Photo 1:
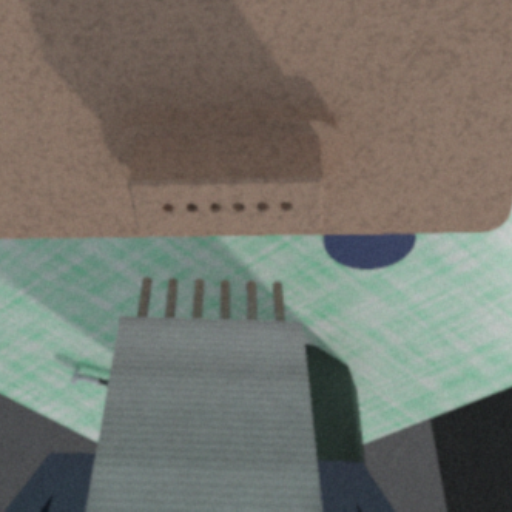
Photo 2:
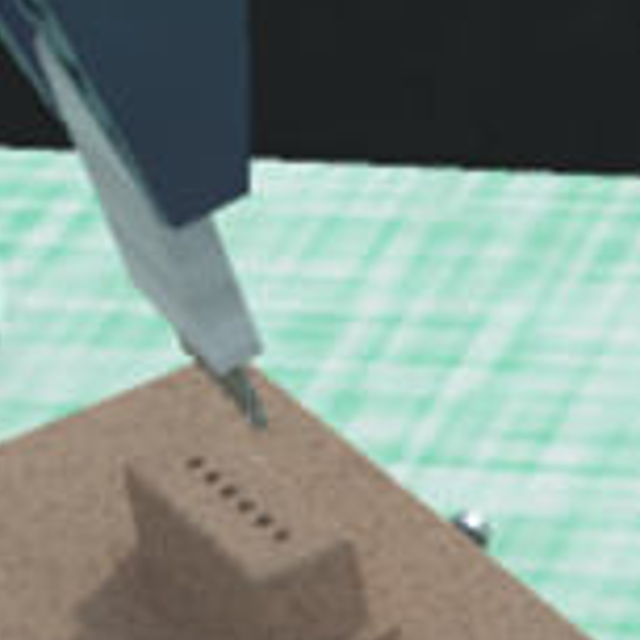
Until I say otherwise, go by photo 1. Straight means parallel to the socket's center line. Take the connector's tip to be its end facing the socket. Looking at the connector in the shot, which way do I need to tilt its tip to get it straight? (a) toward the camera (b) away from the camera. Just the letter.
a
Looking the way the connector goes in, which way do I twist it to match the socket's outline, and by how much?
Counterclockwise, 6°
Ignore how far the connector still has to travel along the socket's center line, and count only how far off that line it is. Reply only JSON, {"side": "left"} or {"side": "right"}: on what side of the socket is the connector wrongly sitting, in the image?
{"side": "left"}
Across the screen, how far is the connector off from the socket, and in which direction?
1.0 mm to the left
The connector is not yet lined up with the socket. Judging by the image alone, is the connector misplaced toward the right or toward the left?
Toward the left
